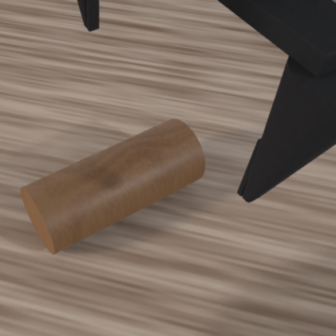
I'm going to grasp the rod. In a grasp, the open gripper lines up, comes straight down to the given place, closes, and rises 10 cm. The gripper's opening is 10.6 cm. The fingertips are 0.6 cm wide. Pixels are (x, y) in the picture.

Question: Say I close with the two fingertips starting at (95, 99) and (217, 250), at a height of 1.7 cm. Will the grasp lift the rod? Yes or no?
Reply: Yes
